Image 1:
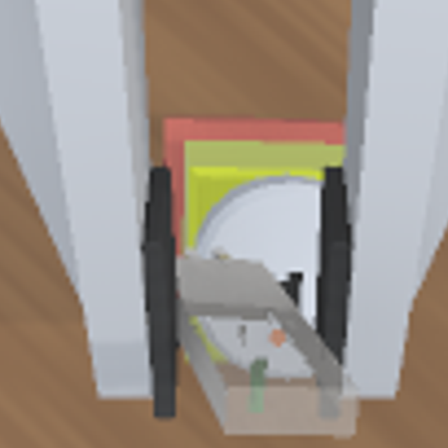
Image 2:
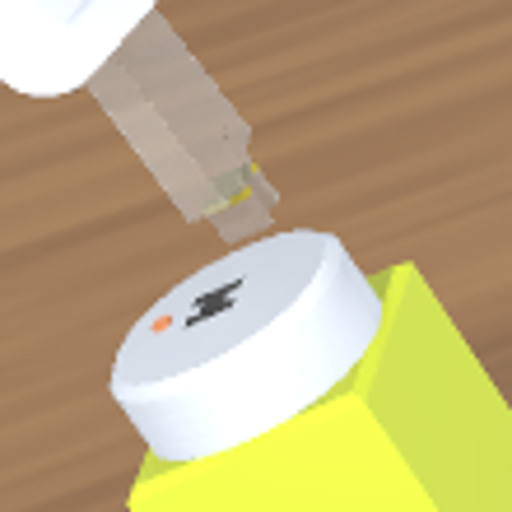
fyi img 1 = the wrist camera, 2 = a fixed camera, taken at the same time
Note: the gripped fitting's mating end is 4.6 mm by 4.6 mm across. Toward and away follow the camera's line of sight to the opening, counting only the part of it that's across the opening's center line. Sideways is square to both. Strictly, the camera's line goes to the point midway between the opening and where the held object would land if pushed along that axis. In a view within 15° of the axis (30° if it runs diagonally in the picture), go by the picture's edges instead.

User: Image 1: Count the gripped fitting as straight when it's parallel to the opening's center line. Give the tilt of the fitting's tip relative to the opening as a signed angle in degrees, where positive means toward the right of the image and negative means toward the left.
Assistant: -6°
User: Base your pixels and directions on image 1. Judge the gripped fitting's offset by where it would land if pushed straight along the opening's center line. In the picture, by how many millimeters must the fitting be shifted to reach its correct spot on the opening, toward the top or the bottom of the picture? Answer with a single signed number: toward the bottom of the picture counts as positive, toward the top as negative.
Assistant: +3.7 mm
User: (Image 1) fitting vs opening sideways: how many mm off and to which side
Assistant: 9.0 mm, left
